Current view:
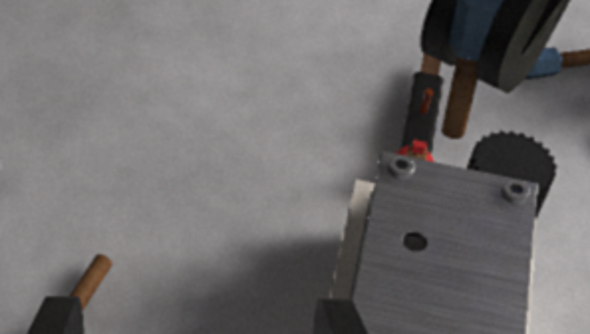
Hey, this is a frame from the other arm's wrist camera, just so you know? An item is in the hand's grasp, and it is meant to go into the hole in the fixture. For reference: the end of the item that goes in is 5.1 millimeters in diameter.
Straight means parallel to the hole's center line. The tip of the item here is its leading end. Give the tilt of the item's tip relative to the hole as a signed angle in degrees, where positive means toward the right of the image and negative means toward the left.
+4°
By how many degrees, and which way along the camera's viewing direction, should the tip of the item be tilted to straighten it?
2° away from the camera
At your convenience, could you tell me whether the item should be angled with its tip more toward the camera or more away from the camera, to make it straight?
Away
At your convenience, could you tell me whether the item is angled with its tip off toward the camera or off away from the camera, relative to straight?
Toward
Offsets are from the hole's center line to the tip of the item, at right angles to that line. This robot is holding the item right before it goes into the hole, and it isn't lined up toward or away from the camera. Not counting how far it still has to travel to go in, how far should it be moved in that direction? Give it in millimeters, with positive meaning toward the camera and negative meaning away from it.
+3.2 mm
